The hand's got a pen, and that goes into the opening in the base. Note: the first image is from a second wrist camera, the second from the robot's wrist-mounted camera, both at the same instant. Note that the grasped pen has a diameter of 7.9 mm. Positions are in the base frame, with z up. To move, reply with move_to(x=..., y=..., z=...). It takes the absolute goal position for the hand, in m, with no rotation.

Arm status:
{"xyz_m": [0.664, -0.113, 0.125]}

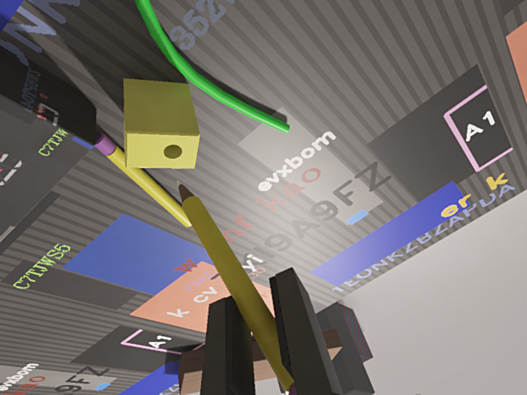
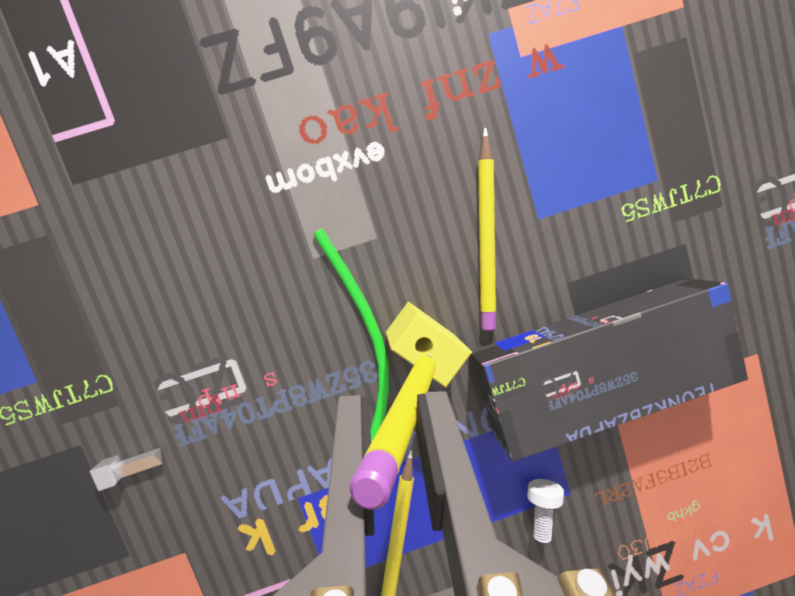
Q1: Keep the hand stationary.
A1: move_to(x=0.664, y=-0.113, z=0.125)
